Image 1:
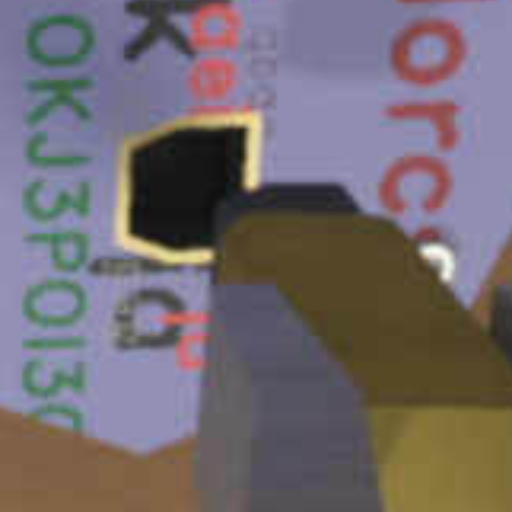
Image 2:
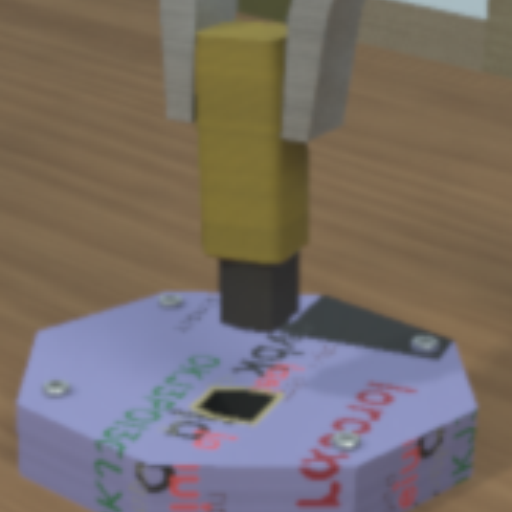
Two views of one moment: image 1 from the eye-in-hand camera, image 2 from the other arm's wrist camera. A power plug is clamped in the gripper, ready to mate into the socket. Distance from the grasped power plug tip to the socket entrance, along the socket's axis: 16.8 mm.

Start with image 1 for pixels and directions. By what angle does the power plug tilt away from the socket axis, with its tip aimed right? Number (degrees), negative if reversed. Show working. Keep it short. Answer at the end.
Tip at (272, 245)
50 mm back along its center line: (430, 504)
If it were straight, that would be at (469, 503)
The difference has a component of 38.2 px left
At about 14.89 px/mm, that's 38.2 / 14.89 = 2.6 mm
Its rear end leans asin(2.6 / 50) = 3° that way, so its tip points right
So: 3

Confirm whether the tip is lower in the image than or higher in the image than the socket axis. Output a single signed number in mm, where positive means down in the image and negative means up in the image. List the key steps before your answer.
Tip at (272, 245), socket at (186, 190)
Gap along the axis ≈ 16.8 mm
Pushed straight in, it lands at (227, 185)
Its miss has a component of 4.8 px up in the image
Scale that way ≈ 9.68 px/mm
Offset = 4.8 / 9.68 = 0.5 mm
So: -0.5

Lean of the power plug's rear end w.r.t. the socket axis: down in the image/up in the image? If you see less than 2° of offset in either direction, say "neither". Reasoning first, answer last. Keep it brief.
Tip at (272, 245)
50 mm back along its center line: (430, 504)
If it were straight, that would be at (469, 503)
The difference has a component of 1.4 px down in the image
At about 13.41 px/mm, that's 1.4 / 13.41 = 0.1 mm
Its rear end leans asin(0.1 / 50) = 0° that way
So: neither
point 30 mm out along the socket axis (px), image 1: (266, 304)
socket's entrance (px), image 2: (235, 403)
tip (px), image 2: (258, 319)
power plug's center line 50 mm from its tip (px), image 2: (250, 34)
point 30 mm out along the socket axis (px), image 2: (238, 245)
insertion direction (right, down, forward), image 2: [-0.07, 0.91, 0.40]
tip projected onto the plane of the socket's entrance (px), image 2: (256, 406)
